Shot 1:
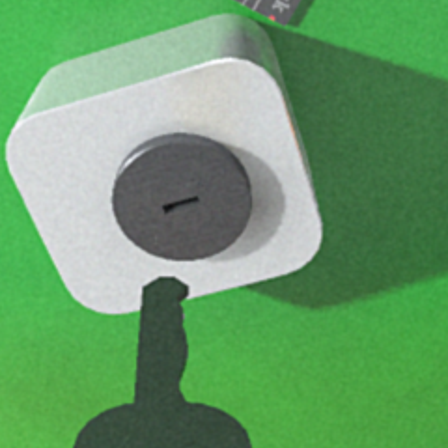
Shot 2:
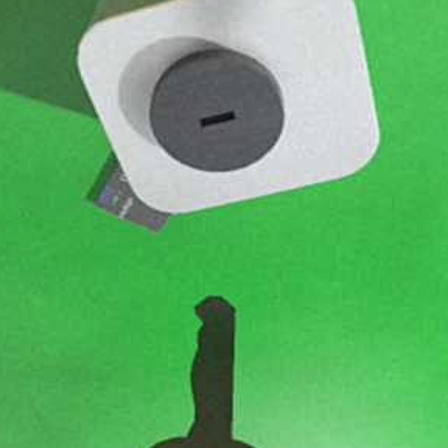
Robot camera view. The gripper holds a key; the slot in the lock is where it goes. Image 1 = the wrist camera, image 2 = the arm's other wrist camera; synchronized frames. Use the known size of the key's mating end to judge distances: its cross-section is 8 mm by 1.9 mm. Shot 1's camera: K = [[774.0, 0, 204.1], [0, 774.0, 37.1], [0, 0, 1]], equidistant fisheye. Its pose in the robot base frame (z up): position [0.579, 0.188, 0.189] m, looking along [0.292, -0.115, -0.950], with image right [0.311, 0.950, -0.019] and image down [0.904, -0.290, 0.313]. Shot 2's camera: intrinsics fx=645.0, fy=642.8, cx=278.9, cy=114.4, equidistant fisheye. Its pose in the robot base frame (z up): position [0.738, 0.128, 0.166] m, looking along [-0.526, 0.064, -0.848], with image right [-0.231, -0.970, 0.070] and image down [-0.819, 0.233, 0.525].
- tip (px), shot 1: (166, 280)
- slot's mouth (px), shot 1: (181, 205)
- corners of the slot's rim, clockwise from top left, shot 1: (161, 205), (197, 195), (201, 204), (165, 214)
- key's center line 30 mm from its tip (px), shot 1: (163, 405)
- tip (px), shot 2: (215, 298)
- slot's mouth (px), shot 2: (217, 119)
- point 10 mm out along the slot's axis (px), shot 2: (216, 143)
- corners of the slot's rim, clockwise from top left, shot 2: (198, 119), (233, 110), (236, 119), (201, 127)
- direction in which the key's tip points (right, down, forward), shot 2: [-0.02, -0.54, 0.84]
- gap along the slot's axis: 45 mm
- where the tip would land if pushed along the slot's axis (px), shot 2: (216, 160)
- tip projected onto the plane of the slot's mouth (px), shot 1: (179, 158)

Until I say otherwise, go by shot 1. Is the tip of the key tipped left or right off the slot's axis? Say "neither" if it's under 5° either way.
neither

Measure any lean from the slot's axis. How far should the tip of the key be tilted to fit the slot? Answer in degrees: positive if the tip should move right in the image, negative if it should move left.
+2°

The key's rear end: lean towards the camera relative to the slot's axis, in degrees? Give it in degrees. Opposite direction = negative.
+1

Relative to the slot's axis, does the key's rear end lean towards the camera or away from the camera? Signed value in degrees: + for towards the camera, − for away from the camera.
+1

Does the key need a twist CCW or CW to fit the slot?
It needs a 17° twist CCW.

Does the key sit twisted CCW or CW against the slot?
It sits twisted 17° CW.

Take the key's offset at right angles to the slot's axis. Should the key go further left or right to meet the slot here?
right

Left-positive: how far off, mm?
1 mm

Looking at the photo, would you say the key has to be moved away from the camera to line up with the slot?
Yes

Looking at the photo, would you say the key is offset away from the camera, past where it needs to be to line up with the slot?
No
